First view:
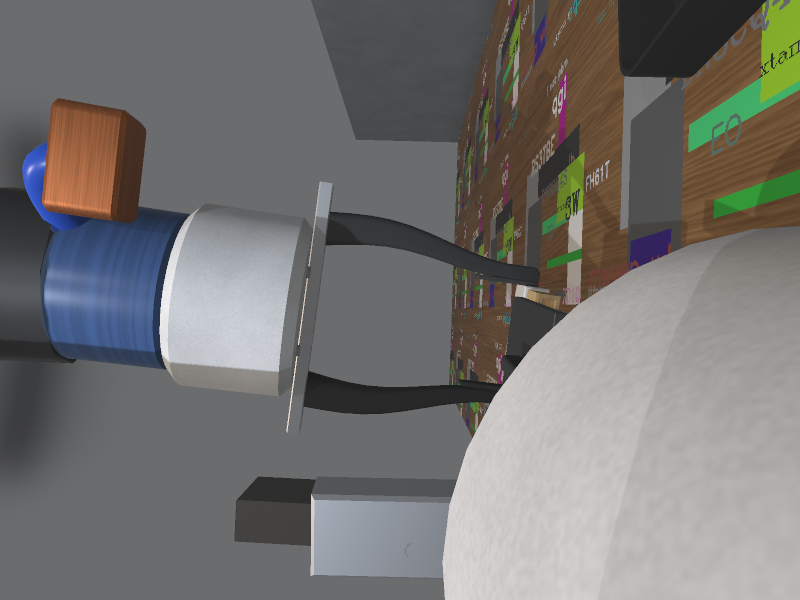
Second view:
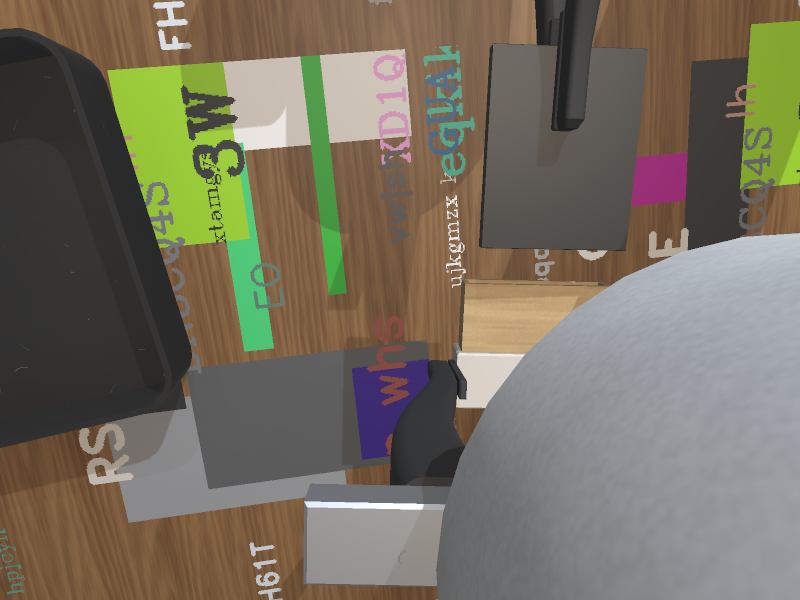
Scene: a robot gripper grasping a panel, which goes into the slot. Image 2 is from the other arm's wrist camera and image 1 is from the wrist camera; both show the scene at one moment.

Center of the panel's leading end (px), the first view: (511, 348)
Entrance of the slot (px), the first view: (541, 348)
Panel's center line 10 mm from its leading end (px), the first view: (517, 353)
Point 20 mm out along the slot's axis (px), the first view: (554, 358)
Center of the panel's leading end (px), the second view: (551, 248)
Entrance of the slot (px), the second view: (535, 282)
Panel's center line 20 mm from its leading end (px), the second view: (557, 176)
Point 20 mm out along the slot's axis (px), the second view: (540, 218)
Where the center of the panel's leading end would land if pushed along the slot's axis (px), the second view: (547, 292)
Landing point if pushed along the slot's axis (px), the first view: (505, 342)
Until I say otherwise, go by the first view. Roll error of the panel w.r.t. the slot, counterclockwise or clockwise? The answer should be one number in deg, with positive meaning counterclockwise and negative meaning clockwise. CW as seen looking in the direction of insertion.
2.5
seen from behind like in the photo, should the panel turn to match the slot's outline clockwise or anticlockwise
clockwise
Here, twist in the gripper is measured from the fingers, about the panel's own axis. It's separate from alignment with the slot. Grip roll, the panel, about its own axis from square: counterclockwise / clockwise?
Clockwise
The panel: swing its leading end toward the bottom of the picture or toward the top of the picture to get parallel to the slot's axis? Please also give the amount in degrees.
0.4 degrees down
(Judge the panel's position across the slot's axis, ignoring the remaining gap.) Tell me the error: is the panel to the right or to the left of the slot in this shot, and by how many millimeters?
To the left, 15 millimeters
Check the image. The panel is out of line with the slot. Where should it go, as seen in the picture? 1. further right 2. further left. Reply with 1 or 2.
1
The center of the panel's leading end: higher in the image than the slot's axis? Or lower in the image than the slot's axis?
Higher
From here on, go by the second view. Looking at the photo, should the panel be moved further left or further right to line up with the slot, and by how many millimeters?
Further left, 4 mm
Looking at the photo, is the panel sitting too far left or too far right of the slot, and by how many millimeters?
Too far right, 4 mm
